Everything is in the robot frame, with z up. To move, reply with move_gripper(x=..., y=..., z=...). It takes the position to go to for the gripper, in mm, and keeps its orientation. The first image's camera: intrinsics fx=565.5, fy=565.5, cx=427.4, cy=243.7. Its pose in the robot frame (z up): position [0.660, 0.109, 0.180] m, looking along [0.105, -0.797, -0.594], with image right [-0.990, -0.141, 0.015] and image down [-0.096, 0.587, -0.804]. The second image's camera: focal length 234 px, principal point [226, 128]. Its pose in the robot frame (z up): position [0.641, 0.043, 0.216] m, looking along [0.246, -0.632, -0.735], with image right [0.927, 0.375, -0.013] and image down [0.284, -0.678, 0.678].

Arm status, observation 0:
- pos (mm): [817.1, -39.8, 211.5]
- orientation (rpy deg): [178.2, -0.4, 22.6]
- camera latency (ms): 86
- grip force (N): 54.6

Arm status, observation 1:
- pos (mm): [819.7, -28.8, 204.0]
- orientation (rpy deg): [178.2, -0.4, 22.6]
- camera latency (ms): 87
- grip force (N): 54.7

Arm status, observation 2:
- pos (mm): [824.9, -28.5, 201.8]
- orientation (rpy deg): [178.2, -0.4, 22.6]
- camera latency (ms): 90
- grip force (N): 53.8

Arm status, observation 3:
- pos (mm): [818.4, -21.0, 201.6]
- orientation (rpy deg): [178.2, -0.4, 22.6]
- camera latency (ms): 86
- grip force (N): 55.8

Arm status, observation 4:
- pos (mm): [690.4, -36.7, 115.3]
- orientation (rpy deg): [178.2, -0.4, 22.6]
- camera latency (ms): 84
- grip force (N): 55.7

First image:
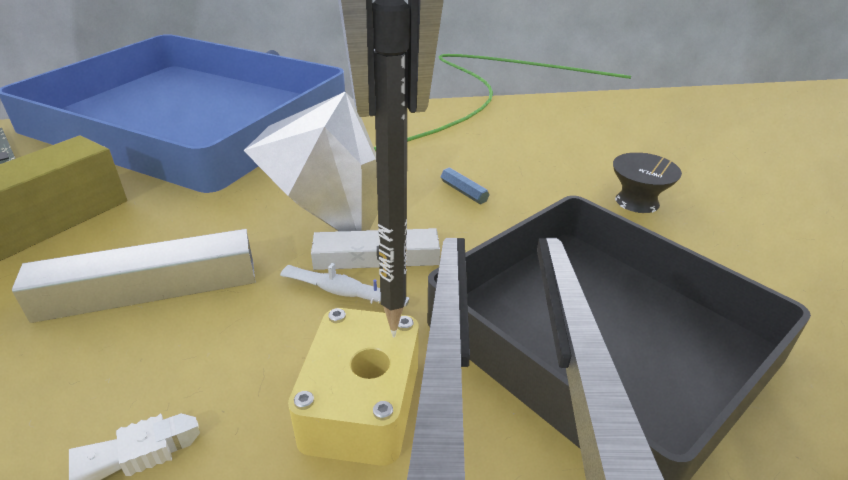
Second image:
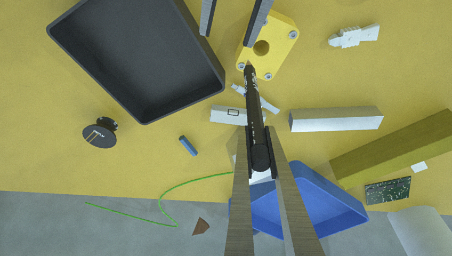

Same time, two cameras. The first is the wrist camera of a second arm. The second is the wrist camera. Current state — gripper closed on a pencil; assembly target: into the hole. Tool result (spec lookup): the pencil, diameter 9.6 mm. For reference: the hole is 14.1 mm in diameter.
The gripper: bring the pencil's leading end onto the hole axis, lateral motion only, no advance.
move_gripper(x=696.5, y=-23.3, z=115.3)
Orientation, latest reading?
[178.2, -0.4, 22.6]
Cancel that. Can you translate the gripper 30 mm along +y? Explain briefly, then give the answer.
Now at [690.4, -36.7, 115.3]
Move by [0.0, 30.0, 0.0]
x: 690.4 + 0.0 = 690.4
y: -36.7 + 30.0 = -6.7
z: 115.3 + 0.0 = 115.3
Answer: move_gripper(x=690.4, y=-6.7, z=115.3)
